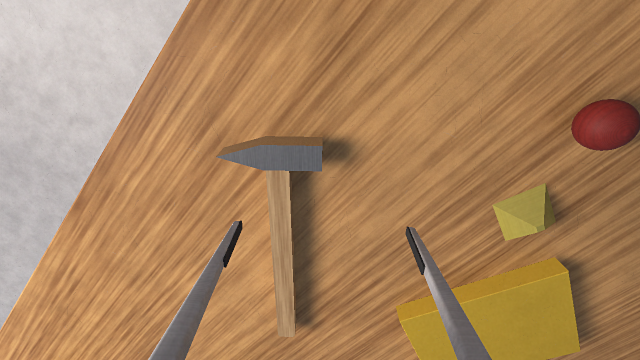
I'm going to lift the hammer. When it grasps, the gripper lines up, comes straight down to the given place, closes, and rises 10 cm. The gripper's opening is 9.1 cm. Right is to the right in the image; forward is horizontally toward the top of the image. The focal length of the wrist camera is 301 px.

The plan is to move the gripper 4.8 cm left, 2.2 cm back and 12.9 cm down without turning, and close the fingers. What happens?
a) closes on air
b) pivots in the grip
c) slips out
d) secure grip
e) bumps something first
d
